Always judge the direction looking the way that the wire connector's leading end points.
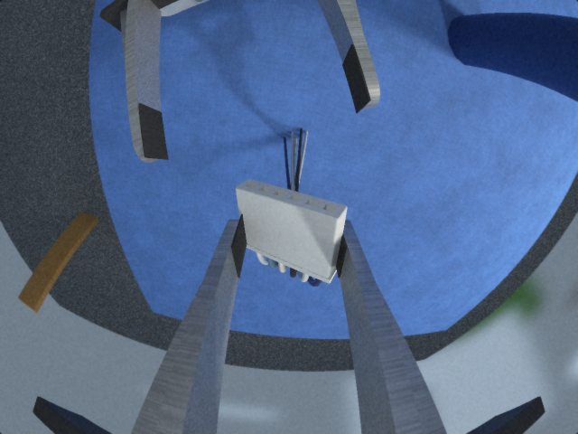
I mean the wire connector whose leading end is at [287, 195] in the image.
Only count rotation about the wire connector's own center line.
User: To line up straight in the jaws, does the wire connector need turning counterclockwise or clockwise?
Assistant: clockwise
